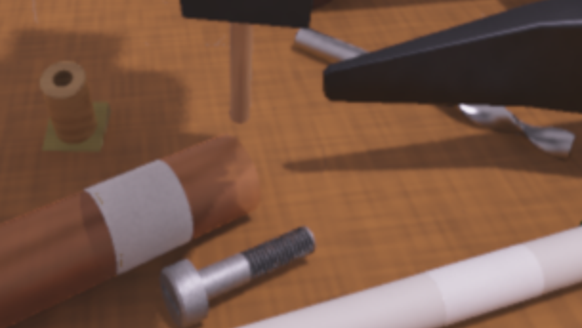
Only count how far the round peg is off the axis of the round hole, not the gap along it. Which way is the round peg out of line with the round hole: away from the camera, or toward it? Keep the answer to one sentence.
It is out of line toward the camera.

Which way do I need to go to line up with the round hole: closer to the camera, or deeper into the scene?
Deeper into the scene.

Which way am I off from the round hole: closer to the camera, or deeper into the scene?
Closer to the camera.

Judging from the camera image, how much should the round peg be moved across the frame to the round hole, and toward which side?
38.6 mm toward the left

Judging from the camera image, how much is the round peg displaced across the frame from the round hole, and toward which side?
38.6 mm toward the right

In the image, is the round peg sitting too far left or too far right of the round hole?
Right

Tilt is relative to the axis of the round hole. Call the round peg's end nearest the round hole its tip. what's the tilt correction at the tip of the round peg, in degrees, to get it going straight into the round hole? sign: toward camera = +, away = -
-5°

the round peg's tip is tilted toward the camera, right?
yes

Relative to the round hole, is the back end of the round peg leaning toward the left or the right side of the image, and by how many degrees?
Toward the right side, 2 degrees

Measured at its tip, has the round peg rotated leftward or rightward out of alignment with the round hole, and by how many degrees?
Leftward, 2°

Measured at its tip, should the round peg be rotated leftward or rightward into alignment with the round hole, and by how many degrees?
Rightward, 2°
